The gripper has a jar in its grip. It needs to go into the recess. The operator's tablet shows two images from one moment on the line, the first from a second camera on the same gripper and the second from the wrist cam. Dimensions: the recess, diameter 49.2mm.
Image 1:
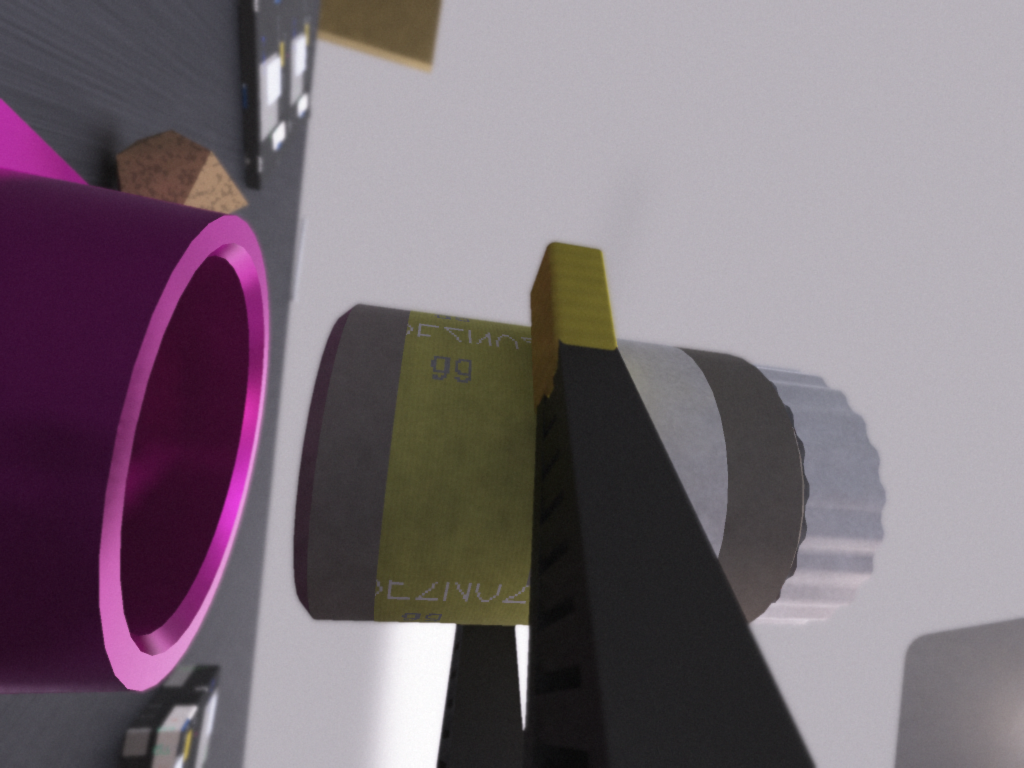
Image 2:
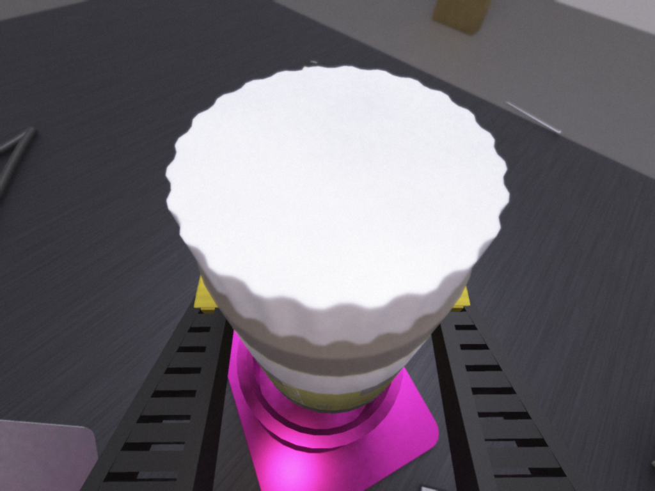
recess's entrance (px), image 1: [216, 437]
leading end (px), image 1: [329, 453]
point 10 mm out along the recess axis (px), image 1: [293, 445]
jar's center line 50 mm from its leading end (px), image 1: [640, 478]
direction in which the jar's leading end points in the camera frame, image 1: [-0.98, -0.11, -0.18]
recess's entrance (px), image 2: [321, 350]
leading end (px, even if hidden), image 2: [330, 336]
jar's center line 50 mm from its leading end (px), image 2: [333, 255]
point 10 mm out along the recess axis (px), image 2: [324, 341]
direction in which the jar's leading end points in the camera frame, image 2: [0.00, 0.55, 0.83]
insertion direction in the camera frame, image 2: [-0.09, 0.57, 0.82]
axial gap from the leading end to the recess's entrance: 15 mm
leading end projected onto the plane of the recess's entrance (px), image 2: [326, 350]
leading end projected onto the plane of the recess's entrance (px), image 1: [218, 442]

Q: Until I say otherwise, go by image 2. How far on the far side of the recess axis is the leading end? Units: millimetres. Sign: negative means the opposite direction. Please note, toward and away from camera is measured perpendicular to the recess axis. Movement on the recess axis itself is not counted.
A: 1

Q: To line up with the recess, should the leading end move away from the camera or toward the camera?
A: toward

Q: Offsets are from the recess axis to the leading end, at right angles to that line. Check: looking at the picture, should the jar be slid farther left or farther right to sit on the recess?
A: Farther left

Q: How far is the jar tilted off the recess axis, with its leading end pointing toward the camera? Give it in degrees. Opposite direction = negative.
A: -3

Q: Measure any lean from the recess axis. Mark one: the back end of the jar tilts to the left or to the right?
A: left

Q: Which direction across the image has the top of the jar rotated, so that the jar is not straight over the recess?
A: Left

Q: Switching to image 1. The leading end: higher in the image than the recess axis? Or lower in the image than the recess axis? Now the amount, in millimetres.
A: lower, 1 mm

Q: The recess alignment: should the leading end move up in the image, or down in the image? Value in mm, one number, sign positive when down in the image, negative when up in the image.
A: -1

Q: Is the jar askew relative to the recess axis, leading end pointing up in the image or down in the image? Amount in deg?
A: down, 1 deg

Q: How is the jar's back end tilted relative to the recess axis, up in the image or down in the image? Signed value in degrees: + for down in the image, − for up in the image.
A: -1

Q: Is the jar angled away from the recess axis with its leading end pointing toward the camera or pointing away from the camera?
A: away

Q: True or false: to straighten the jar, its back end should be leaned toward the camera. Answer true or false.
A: false
